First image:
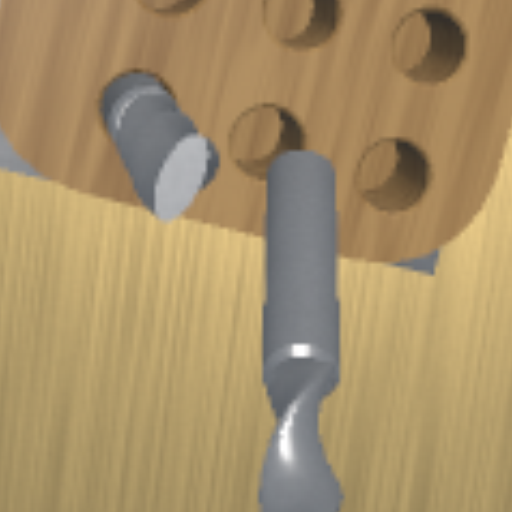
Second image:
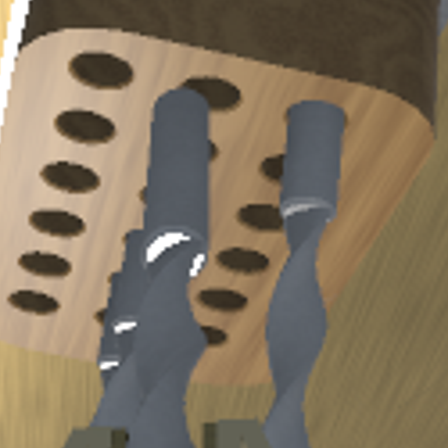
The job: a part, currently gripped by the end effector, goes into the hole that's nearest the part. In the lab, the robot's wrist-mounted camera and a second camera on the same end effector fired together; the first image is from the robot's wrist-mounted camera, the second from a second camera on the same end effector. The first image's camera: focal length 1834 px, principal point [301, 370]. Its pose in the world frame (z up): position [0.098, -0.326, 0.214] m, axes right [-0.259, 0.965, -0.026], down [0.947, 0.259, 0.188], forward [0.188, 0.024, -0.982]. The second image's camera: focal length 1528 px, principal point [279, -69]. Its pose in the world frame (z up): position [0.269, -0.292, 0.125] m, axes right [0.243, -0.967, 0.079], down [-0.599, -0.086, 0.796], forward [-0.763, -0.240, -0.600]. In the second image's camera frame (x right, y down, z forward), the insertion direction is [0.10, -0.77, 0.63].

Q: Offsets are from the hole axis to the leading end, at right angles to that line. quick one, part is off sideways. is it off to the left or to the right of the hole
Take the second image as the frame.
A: to the left

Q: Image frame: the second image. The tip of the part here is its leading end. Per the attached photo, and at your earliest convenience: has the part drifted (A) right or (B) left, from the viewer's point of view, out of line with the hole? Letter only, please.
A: B

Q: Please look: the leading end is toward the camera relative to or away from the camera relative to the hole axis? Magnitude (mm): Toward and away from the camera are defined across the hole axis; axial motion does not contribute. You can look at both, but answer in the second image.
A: 2.1 mm toward

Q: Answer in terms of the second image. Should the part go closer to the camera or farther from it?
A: Farther

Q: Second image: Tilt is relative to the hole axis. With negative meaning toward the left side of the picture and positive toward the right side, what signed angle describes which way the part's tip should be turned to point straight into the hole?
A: +3°

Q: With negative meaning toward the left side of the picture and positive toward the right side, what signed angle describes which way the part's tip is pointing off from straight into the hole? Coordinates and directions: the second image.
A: -3°

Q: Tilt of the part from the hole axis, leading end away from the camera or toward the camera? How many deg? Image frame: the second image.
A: 29° away

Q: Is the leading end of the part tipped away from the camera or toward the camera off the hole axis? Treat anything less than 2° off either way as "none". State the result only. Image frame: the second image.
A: away
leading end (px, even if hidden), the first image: [301, 174]
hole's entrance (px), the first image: [267, 144]
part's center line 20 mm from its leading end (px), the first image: [301, 302]
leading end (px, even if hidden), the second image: [181, 110]
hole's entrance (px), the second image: [209, 95]
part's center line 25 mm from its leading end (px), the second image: [176, 227]
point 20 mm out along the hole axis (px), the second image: [188, 241]
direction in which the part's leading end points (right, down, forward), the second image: [-0.04, -0.38, 0.93]
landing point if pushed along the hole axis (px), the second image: [186, 82]
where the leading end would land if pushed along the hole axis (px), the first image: [295, 168]
